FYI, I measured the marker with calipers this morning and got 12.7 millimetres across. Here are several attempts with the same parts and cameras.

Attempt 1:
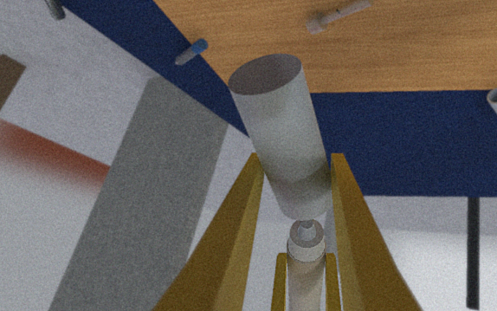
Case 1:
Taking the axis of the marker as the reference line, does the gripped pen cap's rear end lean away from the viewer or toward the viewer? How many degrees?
Away, 5°
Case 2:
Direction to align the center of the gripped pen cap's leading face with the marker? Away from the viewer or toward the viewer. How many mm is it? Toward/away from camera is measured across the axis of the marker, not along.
Toward, 2 mm
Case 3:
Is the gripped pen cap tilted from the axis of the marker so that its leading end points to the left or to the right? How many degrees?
Right, 14°
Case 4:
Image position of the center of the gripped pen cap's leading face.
x=307, y=197
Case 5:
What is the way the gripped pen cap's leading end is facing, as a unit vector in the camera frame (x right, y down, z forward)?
[0.22, 0.75, 0.63]

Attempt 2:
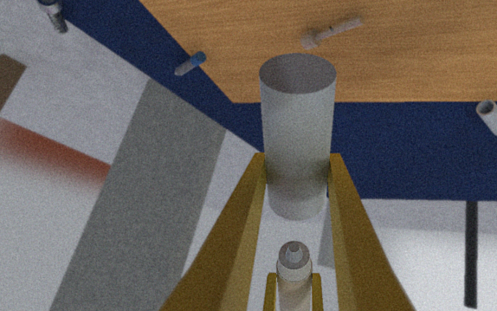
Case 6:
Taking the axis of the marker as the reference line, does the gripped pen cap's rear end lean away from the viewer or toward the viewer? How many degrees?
Away, 4°
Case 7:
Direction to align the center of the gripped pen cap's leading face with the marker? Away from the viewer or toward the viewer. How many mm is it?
Toward, 2 mm
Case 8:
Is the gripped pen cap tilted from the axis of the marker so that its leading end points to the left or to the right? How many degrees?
0°
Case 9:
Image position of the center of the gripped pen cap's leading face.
x=297, y=197
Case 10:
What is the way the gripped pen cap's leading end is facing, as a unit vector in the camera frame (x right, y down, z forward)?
[-0.02, 0.75, 0.66]

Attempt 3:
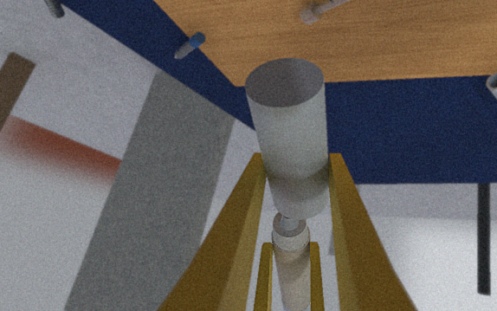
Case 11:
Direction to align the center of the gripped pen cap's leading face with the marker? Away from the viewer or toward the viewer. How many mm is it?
Away, 1 mm
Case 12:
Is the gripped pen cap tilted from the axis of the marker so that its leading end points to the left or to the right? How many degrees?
Right, 3°
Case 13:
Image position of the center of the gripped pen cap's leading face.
x=301, y=195
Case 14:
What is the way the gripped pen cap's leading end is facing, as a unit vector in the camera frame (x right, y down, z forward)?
[0.08, 0.68, 0.73]

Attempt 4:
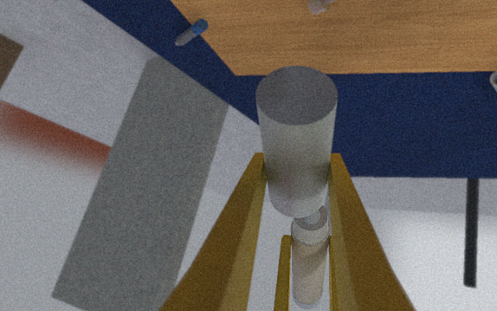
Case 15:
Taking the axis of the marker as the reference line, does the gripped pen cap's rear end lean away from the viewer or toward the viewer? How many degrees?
Toward, 6°
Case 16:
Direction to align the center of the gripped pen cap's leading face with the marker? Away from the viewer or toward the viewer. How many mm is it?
0 mm
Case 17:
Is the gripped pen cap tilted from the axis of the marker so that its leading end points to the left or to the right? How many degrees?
0°
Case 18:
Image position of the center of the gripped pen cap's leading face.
x=297, y=192
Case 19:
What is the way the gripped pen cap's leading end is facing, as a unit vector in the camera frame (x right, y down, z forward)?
[-0.01, 0.59, 0.80]

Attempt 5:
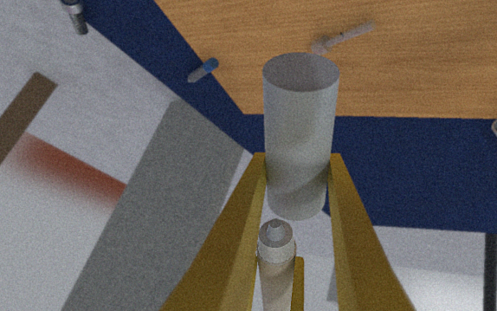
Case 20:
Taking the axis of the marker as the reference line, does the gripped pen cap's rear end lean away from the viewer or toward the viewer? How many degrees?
0°
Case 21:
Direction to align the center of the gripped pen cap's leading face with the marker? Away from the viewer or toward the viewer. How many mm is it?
0 mm
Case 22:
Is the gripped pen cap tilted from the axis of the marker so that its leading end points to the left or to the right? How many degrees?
Left, 1°
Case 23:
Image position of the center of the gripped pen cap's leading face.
x=296, y=197
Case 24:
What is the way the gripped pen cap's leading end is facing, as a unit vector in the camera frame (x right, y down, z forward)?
[-0.04, 0.76, 0.65]

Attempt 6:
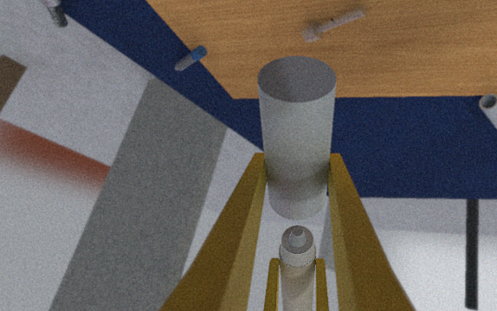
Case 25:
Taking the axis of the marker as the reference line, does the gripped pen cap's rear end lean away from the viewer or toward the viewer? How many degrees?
0°
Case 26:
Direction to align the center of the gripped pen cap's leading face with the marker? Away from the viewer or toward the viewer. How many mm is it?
0 mm
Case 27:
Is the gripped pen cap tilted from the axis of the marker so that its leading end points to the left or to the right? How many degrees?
0°
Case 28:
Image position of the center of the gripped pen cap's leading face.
x=297, y=196
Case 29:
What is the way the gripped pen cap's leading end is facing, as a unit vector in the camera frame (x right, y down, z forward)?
[-0.01, 0.71, 0.71]

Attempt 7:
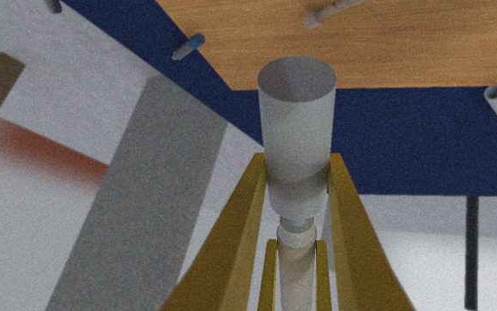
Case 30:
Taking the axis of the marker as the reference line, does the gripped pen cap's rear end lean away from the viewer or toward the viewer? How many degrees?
0°
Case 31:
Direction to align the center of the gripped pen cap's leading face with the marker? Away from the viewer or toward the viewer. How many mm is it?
0 mm
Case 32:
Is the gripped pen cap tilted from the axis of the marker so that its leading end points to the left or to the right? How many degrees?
0°
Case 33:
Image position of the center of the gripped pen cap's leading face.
x=297, y=196
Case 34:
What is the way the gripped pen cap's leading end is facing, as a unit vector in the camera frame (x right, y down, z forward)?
[-0.01, 0.71, 0.71]
